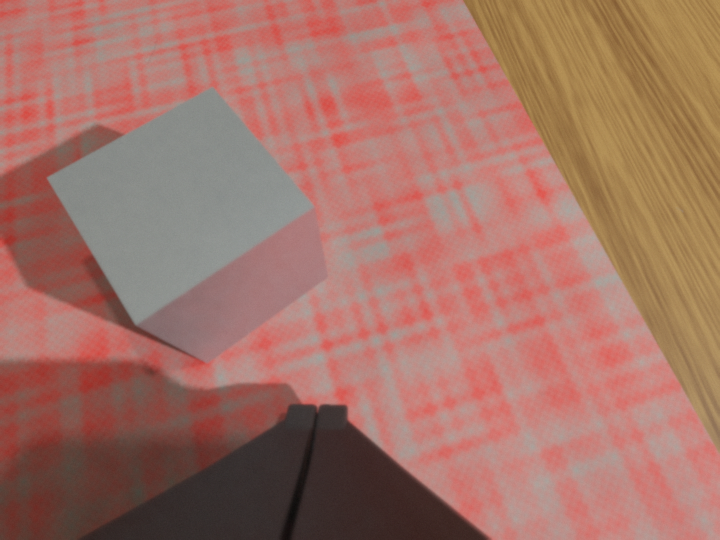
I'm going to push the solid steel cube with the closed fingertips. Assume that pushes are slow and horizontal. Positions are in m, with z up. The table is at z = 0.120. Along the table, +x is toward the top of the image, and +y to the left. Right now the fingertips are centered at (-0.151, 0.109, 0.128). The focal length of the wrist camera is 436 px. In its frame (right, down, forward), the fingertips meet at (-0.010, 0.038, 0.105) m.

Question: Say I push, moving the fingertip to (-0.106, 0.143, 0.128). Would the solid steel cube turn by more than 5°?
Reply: Yes.
